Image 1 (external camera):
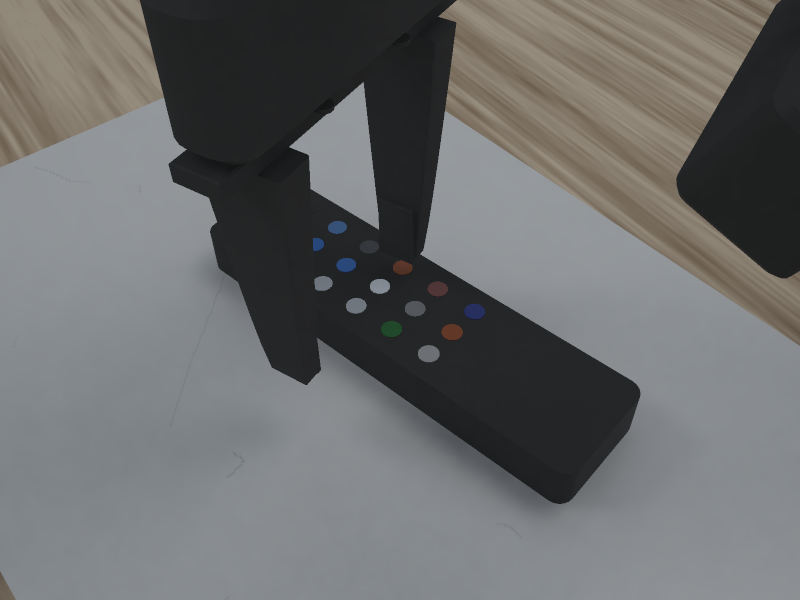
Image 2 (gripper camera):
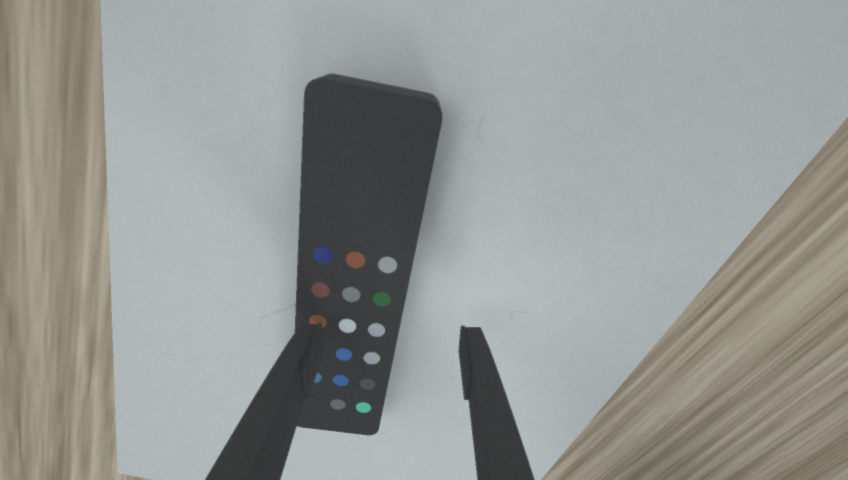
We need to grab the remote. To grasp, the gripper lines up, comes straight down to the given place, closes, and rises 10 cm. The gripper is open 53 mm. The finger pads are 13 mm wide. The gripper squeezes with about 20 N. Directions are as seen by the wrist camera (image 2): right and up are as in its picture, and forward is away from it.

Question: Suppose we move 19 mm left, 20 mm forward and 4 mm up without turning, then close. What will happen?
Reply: It's held firmly, and lifts cleanly.
